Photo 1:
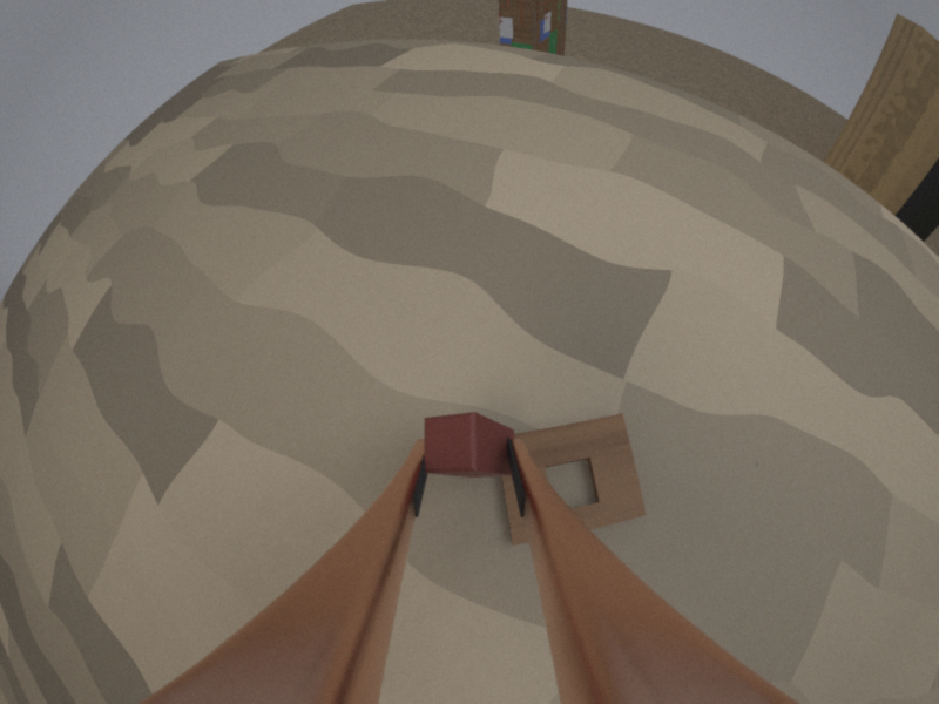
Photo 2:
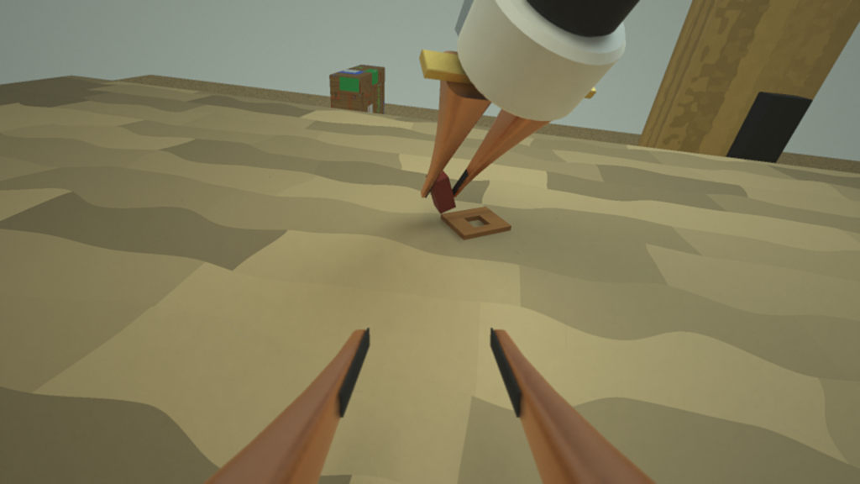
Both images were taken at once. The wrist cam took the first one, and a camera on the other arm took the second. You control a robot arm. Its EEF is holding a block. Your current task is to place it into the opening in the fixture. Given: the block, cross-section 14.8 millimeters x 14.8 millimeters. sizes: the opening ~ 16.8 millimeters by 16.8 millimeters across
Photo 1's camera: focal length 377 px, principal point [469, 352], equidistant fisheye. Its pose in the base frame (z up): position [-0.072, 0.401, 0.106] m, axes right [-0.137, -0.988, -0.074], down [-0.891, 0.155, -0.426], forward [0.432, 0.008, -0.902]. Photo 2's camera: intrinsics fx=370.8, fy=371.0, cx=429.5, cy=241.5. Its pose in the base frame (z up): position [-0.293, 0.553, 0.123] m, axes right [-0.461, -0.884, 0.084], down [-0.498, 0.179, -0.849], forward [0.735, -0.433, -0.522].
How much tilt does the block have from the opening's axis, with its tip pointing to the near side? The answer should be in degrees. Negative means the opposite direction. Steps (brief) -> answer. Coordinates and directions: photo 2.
Tip at [445, 206]
20 mm back along its center line: [440, 187]
If it were straight, that would be at [447, 185]
The difference has a component of 2.1 px to the near side
At about 0.48 px/mm, that's 2.1 / 0.48 = 4.4 mm
Its rear end leans asin(4.4 / 20) = 13° that way, so its tip points to the far side
Answer: -13

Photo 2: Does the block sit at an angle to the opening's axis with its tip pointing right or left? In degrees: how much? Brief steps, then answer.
Tip at [445, 206]
20 mm back along its center line: [440, 187]
If it were straight, that would be at [447, 185]
The difference has a component of 7.0 px left
At about 1.21 px/mm, that's 7.0 / 1.21 = 5.8 mm
Its rear end leans asin(5.8 / 20) = 17° that way, so its tip points right
Answer: right, 17°

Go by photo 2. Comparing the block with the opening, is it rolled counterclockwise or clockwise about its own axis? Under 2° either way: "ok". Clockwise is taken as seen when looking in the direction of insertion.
clockwise

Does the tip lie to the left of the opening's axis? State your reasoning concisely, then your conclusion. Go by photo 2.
Tip at [445, 206], opening at [477, 221]
Gap along the axis ≈ 11.1 mm
Pushed straight in, it lands at [443, 218]
Its miss has a component of 33.2 px left
Scale that way ≈ 1.15 px/mm
Offset = 33.2 / 1.15 = 28.9 mm
Answer: yes

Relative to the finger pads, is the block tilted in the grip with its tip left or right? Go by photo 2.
right
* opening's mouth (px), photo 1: [572, 484]
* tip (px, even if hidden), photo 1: [494, 454]
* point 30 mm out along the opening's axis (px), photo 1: [592, 474]
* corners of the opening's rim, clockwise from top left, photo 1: [544, 466], [590, 457], [599, 502], [553, 512]
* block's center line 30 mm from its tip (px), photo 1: [451, 443]
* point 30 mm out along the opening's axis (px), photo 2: [482, 189]
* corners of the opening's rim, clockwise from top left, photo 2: [463, 218], [479, 215], [490, 224], [474, 227]
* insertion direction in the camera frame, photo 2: [-0.08, 0.85, 0.52]
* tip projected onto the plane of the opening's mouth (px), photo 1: [494, 459]

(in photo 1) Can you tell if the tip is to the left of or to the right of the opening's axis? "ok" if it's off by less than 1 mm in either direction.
left

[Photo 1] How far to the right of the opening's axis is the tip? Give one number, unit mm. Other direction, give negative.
-27.2
